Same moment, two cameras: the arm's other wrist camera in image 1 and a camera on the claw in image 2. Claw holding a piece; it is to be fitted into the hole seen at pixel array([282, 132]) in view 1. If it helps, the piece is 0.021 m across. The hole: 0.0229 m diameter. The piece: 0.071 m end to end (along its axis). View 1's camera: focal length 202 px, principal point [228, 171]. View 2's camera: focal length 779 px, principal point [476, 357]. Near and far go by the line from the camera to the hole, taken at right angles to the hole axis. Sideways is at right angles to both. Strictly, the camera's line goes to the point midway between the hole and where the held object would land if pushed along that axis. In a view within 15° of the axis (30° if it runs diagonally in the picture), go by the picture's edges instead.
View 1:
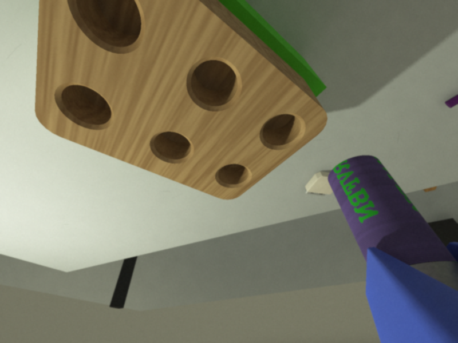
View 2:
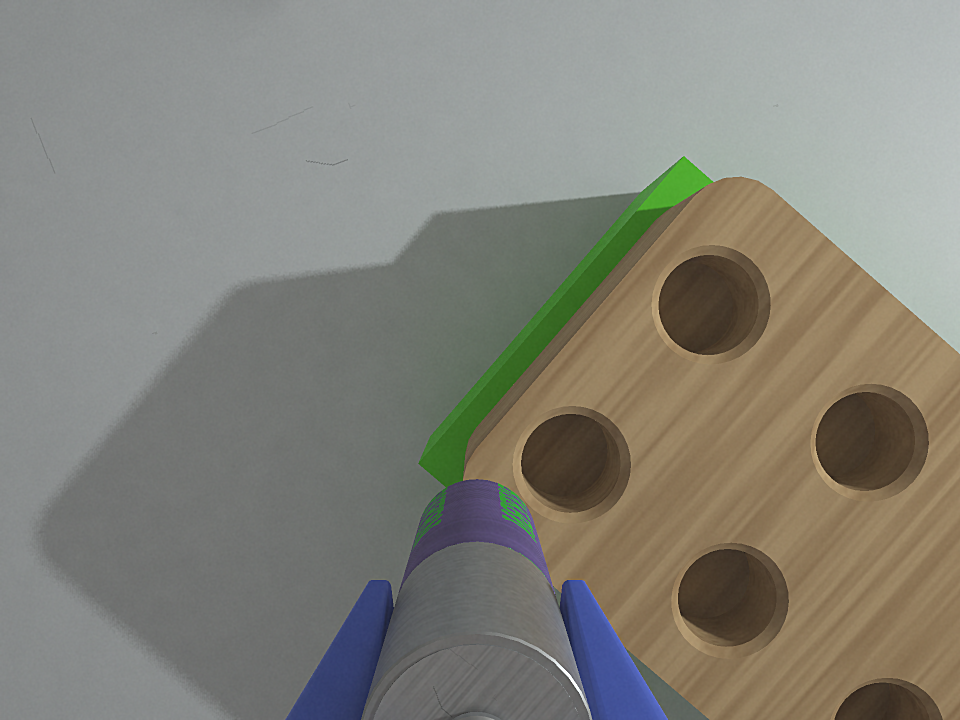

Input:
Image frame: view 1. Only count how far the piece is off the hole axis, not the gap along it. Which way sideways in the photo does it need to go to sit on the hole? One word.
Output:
left
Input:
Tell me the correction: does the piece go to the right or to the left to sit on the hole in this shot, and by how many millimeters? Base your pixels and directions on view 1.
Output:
To the left, 21.9 millimeters
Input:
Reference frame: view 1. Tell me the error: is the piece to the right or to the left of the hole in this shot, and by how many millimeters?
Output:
To the right, 21.9 millimeters
